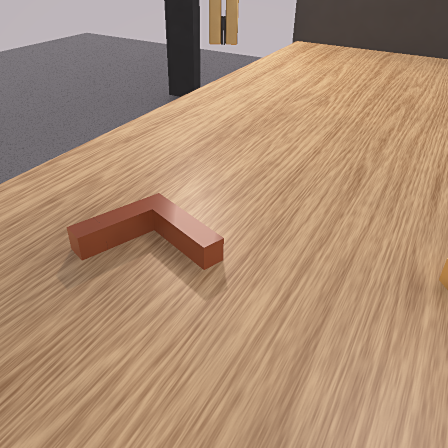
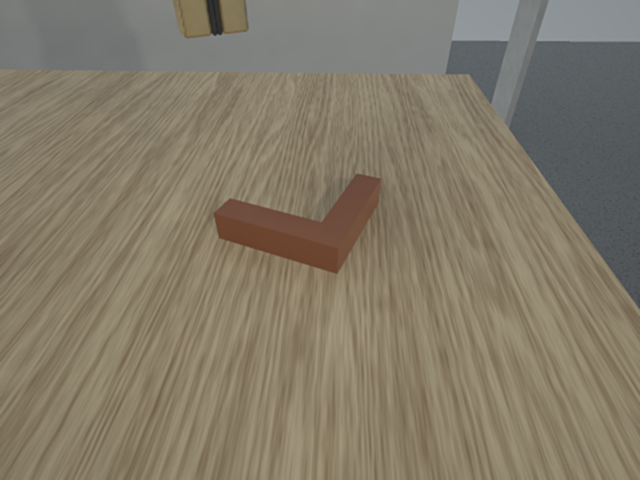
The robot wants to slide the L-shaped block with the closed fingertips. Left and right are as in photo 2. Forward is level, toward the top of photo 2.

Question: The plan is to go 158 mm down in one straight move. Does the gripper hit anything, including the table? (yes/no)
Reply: yes
